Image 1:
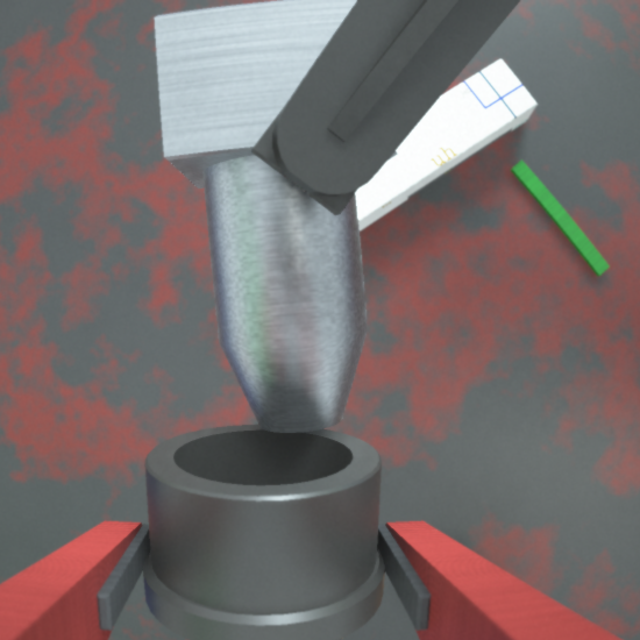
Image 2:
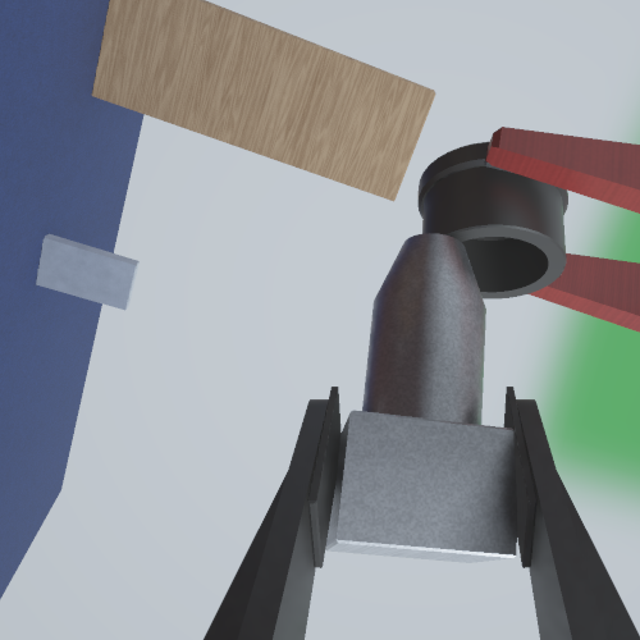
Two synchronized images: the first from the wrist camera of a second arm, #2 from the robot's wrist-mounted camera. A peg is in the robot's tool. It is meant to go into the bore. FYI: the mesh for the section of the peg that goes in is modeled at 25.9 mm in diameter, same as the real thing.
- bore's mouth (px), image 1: (263, 454)
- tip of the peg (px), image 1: (300, 421)
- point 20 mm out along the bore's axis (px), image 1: (262, 323)
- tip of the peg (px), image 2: (434, 248)
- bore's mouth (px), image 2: (493, 266)
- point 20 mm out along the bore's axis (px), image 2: (493, 339)
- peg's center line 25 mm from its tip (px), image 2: (426, 347)
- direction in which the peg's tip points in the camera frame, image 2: [0.07, -0.92, 0.38]
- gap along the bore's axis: 1 mm
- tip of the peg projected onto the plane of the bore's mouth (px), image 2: (434, 245)
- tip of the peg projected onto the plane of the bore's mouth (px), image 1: (300, 426)

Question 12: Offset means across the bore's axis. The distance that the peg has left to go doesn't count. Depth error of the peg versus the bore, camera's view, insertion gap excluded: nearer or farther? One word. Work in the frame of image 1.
farther

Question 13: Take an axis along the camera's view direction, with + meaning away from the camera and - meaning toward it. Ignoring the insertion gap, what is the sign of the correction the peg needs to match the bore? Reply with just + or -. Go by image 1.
-

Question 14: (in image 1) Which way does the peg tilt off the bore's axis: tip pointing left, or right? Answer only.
right

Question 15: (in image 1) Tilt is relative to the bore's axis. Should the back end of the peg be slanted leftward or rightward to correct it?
It should be slanted rightward.

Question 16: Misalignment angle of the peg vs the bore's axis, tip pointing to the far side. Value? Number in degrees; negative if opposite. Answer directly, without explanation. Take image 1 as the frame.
-1

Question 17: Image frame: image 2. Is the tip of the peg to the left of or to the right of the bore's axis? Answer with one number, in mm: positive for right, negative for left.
-14

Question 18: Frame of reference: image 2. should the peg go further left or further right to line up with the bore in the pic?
further right

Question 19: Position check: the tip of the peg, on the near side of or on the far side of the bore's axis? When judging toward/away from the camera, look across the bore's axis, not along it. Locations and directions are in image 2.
near side

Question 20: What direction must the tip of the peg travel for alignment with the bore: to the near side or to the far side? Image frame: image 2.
far side
